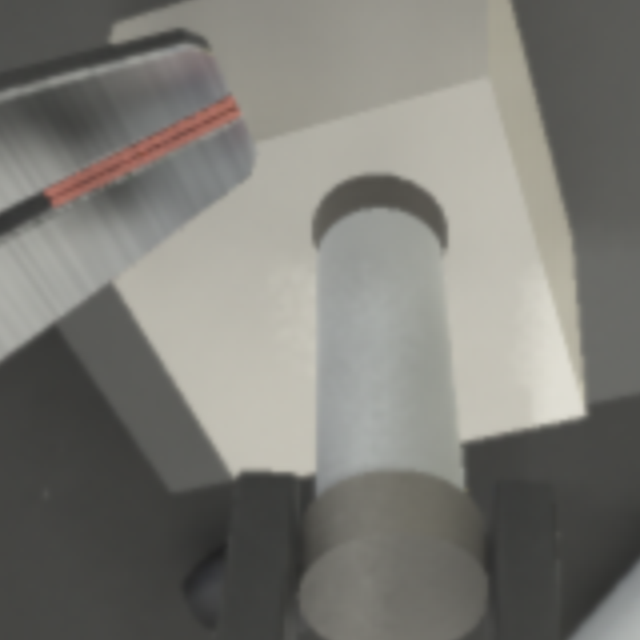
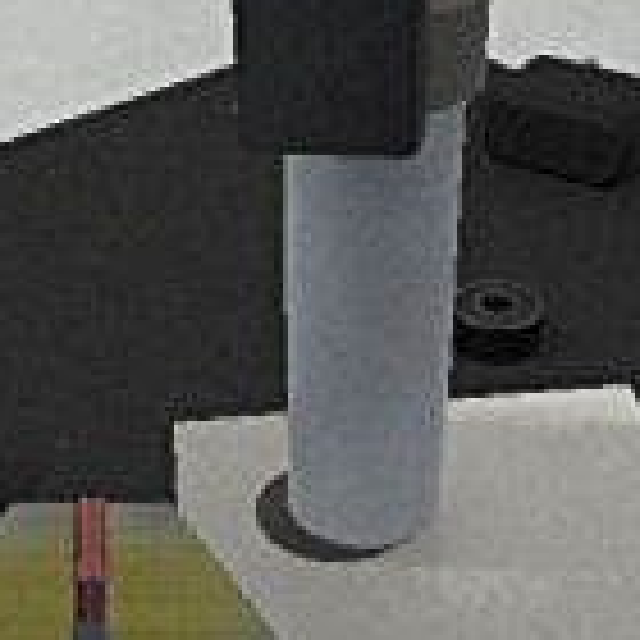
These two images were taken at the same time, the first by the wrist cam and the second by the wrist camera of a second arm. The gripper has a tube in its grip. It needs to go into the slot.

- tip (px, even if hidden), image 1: (379, 259)
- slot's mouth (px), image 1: (380, 234)
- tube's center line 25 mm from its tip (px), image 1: (385, 392)
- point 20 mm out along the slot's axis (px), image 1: (373, 341)
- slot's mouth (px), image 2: (334, 510)
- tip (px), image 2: (363, 508)
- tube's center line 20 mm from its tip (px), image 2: (368, 344)
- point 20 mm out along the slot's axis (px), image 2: (339, 355)
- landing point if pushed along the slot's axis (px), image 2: (363, 514)
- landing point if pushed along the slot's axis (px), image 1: (379, 255)

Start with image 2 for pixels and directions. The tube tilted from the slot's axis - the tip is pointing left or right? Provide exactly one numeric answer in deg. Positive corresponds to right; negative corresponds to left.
1

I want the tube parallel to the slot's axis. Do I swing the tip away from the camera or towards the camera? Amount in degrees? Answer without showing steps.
4° away

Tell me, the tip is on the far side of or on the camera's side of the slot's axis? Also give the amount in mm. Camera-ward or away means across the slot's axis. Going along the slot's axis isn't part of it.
0.5 mm to the camera's side

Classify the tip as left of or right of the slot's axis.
right

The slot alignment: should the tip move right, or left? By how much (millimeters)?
3.1 mm left
